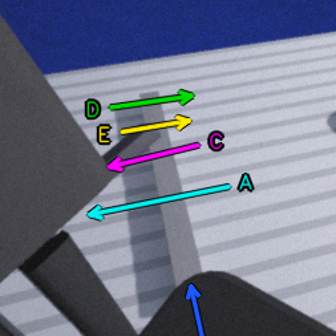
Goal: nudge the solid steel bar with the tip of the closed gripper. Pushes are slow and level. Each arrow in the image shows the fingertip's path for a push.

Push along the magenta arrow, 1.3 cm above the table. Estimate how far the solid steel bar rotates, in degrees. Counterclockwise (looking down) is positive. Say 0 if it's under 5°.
38
